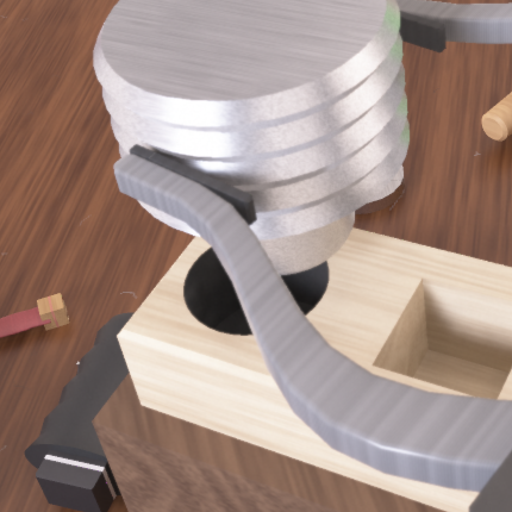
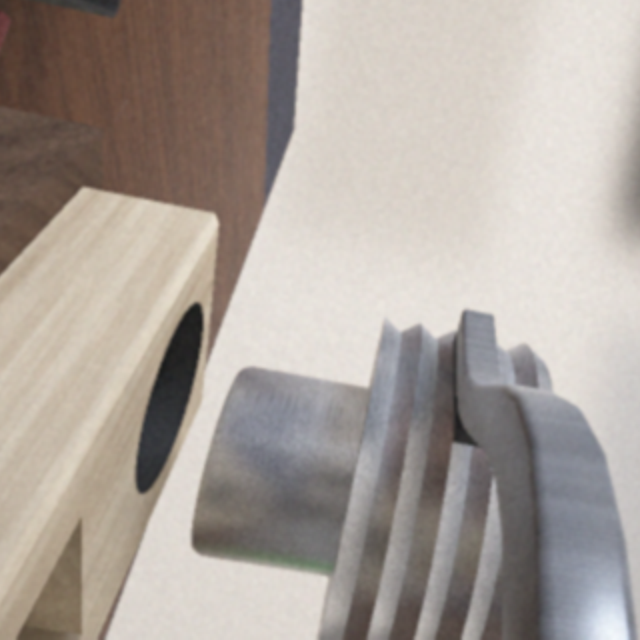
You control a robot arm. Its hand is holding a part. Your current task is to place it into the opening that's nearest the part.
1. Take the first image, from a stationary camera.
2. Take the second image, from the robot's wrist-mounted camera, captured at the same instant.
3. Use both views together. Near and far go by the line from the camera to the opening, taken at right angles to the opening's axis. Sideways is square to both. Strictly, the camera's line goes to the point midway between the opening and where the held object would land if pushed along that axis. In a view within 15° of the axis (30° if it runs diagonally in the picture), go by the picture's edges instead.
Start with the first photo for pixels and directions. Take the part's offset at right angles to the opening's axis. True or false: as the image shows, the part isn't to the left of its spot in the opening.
True
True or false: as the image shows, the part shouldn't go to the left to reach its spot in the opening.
False
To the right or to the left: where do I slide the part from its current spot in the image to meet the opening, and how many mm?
To the left, 8 mm
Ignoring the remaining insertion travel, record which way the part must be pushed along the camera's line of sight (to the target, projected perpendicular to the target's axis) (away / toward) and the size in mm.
Toward, 4 mm
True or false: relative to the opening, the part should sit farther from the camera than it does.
False
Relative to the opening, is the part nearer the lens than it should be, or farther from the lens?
Farther
